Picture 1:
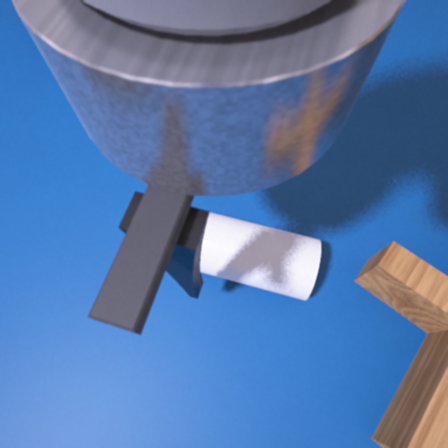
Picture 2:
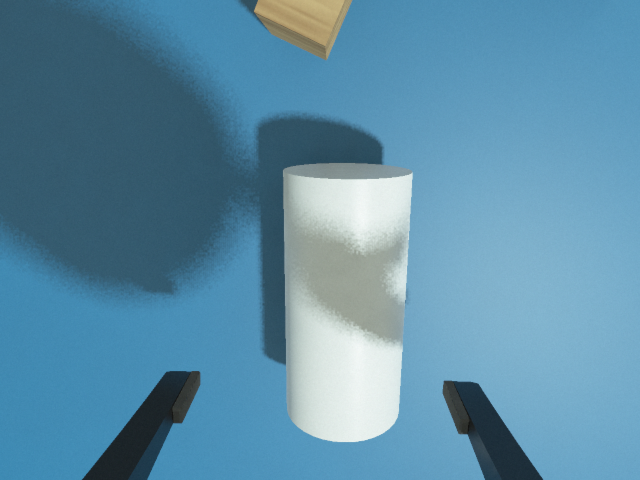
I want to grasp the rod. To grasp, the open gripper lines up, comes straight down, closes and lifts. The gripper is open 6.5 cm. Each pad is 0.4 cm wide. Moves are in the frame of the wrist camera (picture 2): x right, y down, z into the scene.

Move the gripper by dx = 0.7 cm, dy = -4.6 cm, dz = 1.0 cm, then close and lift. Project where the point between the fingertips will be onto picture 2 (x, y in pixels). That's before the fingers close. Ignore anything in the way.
(347, 213)

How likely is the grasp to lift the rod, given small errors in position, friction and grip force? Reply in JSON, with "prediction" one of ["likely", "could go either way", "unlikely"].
{"prediction": "likely"}

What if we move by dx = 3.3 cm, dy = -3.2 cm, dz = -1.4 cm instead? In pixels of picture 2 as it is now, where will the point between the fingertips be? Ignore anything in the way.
(458, 266)

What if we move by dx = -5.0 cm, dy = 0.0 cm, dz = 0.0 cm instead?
(135, 381)

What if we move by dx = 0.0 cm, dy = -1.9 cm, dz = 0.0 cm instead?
(321, 309)
